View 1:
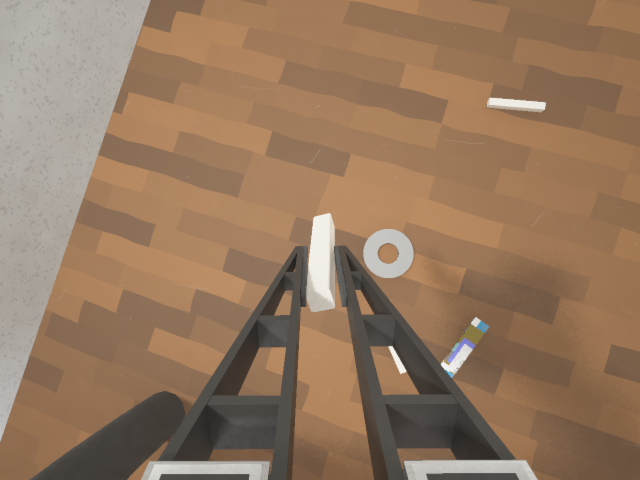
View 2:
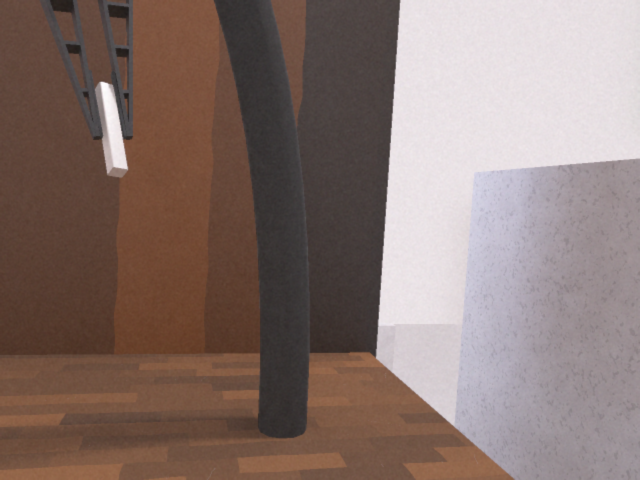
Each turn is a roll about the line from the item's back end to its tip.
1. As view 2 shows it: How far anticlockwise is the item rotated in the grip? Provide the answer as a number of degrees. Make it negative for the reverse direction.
-16

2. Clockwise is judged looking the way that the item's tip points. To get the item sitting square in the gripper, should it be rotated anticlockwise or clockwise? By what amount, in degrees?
16° clockwise

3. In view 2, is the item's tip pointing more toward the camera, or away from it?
toward
